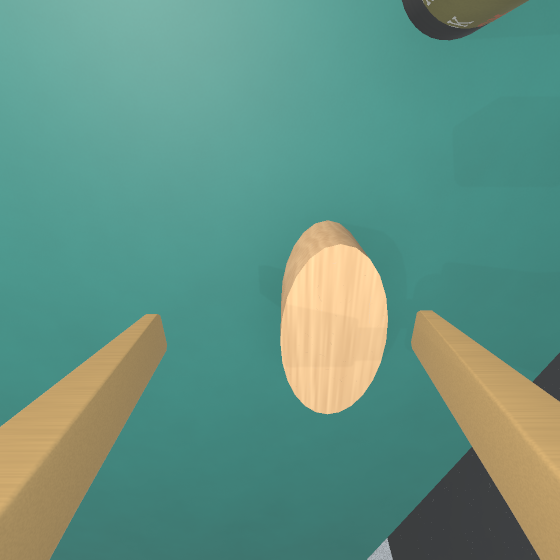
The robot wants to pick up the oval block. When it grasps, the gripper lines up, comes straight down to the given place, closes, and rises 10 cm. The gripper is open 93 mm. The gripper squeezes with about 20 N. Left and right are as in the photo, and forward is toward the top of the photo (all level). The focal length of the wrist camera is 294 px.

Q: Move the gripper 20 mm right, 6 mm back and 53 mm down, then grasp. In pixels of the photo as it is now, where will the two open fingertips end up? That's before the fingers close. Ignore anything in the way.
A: [238, 284] and [410, 281]

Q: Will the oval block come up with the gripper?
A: Yes.

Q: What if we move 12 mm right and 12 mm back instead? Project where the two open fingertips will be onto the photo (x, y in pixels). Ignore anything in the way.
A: [198, 355] and [438, 353]

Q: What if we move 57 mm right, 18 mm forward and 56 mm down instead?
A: [308, 240] and [489, 237]

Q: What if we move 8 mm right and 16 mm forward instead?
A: [178, 293] and [446, 289]
